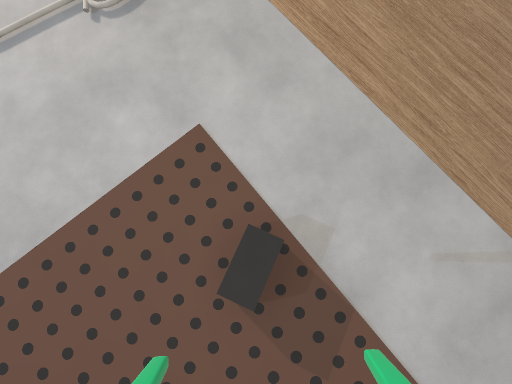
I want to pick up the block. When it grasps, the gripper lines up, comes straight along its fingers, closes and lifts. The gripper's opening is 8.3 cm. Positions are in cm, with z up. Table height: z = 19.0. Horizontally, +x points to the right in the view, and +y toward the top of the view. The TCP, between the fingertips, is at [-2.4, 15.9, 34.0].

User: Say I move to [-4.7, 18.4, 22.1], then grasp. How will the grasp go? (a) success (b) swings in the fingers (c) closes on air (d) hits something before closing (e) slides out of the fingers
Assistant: a

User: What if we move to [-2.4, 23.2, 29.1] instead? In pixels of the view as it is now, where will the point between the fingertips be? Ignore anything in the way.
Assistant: [264, 206]

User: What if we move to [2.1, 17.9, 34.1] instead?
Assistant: [370, 309]
